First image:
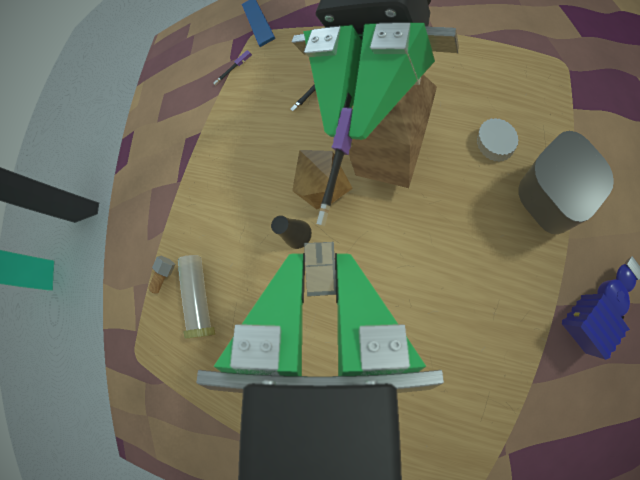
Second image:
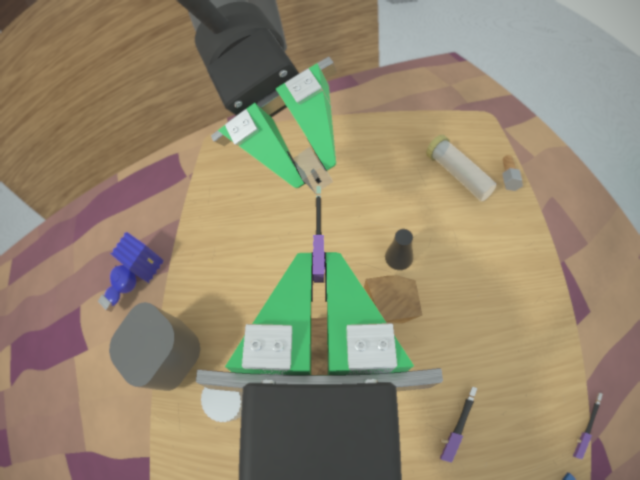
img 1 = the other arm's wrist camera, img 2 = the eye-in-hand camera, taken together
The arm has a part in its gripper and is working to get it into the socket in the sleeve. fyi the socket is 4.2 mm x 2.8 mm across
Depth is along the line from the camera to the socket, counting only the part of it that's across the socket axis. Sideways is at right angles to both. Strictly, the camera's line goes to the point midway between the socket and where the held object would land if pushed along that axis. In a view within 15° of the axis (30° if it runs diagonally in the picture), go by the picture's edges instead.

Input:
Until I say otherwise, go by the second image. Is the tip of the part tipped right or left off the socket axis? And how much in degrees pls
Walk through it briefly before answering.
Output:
Tip at (318, 188)
50 mm back along its center line: (318, 264)
If it were straight, that would be at (351, 253)
The difference has a component of 33.7 px left
At about 2.17 px/mm, that's 33.7 / 2.17 = 15.5 mm
Its back end leans asin(15.5 / 50) = 18° that way, so its tip points right
Answer: 18° right
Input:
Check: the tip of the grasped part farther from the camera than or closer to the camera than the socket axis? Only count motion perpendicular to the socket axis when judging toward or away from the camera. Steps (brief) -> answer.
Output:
The second image: tip at (318, 188), socket at (318, 180)
The first image: tip at (320, 224), socket at (318, 242)
Let g be the gap along the axis, d the offset away from the second image's camera, and s the offset to the right in the second image
s ≈ -1.8 mm
In the second image it looks 3.9 mm out along the axis: 0.65 g + 0.76 d + 0.01 s = 3.9
In the first image it looks 8.3 mm out along the axis: 1.0 g - 0.02 d = 8.3
Solving: g = 8.3 mm, d = -1.9 mm
Answer: Closer
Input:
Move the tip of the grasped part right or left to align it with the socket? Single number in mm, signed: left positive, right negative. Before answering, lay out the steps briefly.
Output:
Tip at (318, 188), socket at (318, 180)
Gap along the axis ≈ 8.2 mm
Pushed straight in, it lands at (314, 180)
Its miss has a component of 3.1 px left
Scale that way ≈ 1.7 px/mm
Offset = 3.1 / 1.7 = 1.8 mm
Answer: -1.8
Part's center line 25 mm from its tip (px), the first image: (334, 173)
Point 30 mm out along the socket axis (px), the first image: (315, 180)
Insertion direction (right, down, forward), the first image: [0.05, 1.00, -0.03]
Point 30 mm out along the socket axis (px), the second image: (335, 214)
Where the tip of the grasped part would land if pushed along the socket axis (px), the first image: (321, 242)
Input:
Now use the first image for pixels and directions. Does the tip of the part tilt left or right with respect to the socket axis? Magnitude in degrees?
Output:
18° left
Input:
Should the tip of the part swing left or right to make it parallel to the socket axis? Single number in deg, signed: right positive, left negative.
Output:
18
